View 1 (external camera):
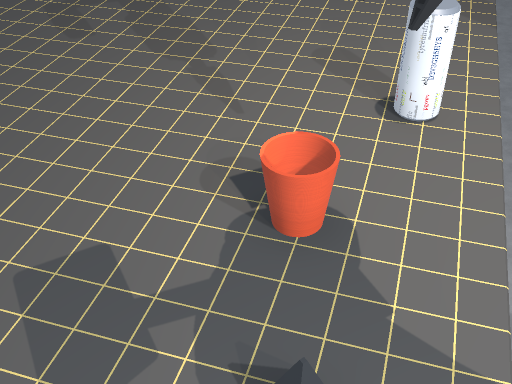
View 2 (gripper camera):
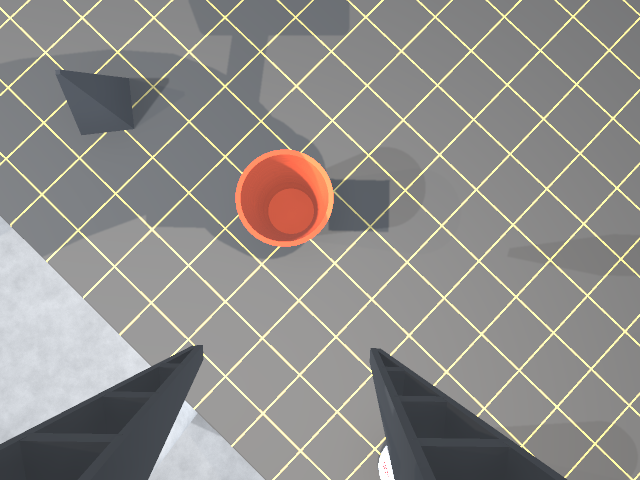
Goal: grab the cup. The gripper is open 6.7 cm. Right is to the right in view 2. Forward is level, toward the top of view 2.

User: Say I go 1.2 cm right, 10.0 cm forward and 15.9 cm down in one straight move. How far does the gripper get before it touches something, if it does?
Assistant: About 15.2 cm
